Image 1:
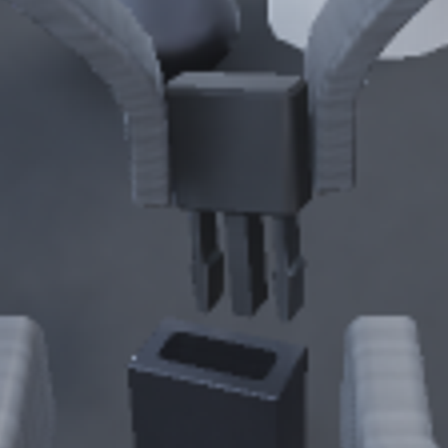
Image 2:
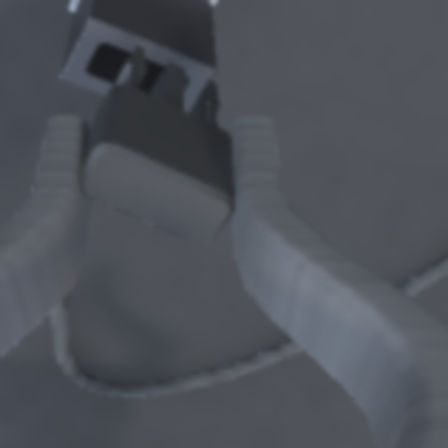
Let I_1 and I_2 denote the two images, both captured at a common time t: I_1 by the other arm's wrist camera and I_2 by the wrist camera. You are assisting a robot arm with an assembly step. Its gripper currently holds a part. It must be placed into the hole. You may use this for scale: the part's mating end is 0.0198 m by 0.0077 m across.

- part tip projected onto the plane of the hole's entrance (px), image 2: (168, 59)
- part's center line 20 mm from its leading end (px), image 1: (242, 204)
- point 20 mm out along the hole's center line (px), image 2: (134, 135)
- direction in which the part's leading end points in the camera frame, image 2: [0.02, -0.52, 0.85]
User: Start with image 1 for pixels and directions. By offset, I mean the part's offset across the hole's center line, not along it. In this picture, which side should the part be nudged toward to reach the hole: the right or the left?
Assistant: It should be nudged toward the left.
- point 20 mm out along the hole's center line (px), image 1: (214, 262)
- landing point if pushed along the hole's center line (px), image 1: (251, 340)
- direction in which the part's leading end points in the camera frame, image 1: [0.07, 0.88, 0.47]
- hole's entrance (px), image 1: (217, 355)
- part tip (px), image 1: (250, 308)
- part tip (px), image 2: (168, 79)
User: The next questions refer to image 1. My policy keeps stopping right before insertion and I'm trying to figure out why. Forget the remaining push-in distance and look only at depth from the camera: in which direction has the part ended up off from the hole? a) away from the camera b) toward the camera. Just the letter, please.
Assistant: a
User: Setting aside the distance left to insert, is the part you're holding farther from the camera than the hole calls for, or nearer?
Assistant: Farther
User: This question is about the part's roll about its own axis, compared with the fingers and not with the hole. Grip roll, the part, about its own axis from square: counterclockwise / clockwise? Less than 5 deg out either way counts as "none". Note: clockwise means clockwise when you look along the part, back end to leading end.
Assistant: clockwise
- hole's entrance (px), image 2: (137, 75)
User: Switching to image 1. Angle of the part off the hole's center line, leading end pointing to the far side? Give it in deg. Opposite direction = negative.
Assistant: -9
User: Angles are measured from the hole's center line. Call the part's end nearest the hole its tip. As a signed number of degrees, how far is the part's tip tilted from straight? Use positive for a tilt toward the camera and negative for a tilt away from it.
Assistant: +9°
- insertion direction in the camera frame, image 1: [0.01, 0.79, 0.61]
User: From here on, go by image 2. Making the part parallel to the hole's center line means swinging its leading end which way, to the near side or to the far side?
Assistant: near side
